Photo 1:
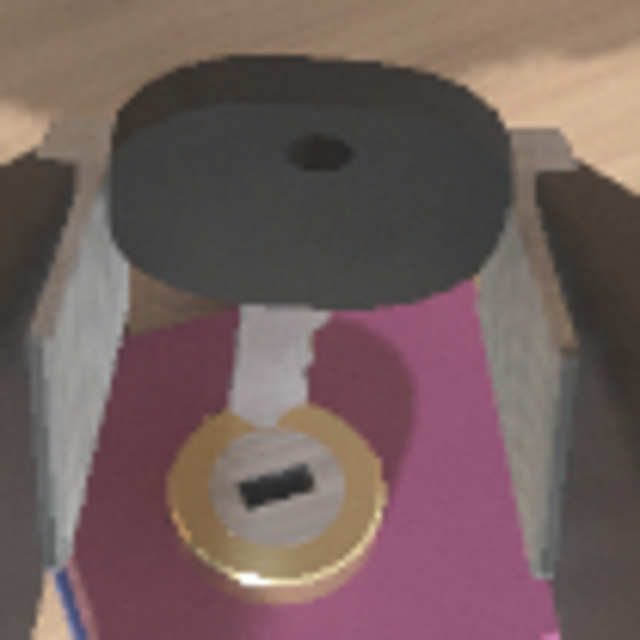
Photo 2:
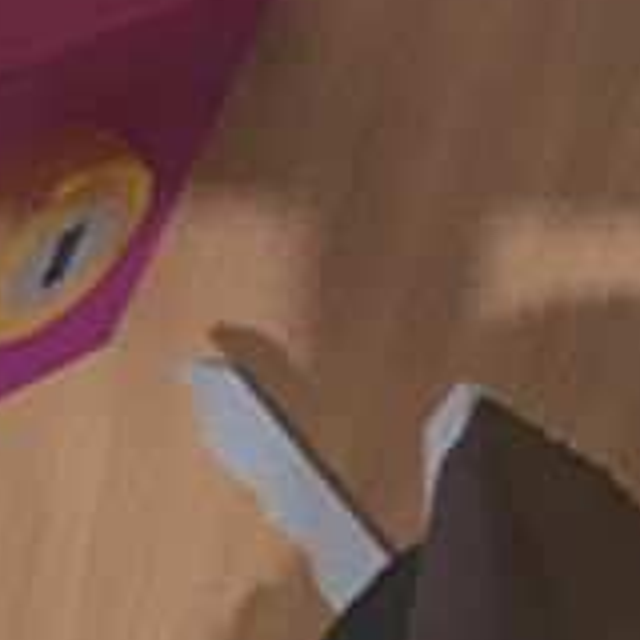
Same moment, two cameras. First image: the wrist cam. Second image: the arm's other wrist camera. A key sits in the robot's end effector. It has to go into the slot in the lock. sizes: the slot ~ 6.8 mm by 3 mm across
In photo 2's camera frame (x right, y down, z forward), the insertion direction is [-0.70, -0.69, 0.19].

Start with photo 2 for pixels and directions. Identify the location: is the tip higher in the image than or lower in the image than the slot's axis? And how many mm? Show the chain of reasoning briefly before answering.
Tip at (193,368), slot at (63,255)
Gap along the axis ≈ 14.4 mm
Pushed straight in, it lands at (68,243)
Its miss has a component of 11.8 px toward the top of the picture
Scale that way ≈ 12.76 px/mm
Offset = 11.8 / 12.76 = 0.9 mm
Final answer: Higher, 0.9 mm
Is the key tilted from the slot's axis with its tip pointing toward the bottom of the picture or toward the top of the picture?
Up
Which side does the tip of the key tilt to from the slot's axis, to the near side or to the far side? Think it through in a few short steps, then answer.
If it were straight, the key would be seen about 72° from end-on
It's seen about 68° from end-on
Its back end leans 72 - 68 = 4° to the near side, so its tip points to the far side
Final answer: Far side
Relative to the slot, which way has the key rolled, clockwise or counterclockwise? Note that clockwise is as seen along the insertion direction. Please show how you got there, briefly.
Across its tip, its midline runs from (186,376) to (200,360)
Matched to the slot, that would run from (189,376) to (197,360)
So it's rolled about 21° clockwise
Final answer: Clockwise
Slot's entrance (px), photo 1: (276,486)
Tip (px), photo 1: (266,412)
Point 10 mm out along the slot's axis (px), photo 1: (280,433)
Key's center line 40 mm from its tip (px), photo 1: (315,153)
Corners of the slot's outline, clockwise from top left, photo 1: (235,483), (306,462), (317,489), (246,511)
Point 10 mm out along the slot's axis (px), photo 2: (149,341)
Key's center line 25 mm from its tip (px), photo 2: (392,611)
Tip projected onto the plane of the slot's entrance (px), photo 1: (262,491)
